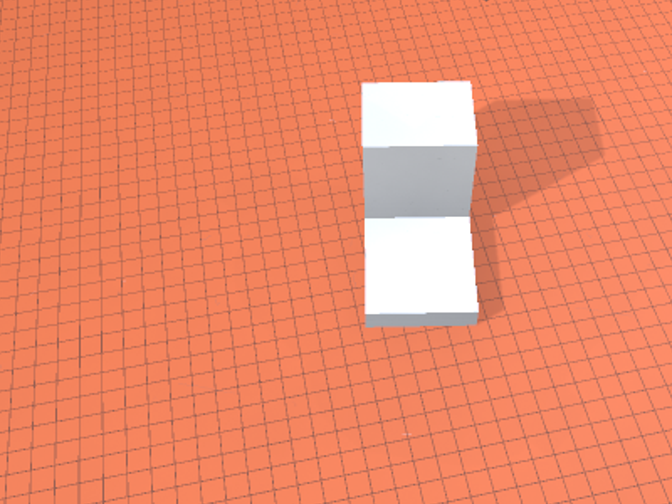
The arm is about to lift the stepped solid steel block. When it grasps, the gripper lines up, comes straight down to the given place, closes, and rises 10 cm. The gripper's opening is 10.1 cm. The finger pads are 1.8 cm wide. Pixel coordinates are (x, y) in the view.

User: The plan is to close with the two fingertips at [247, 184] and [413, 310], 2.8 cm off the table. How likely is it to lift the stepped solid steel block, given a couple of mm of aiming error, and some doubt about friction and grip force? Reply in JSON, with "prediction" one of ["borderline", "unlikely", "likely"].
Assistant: {"prediction": "unlikely"}
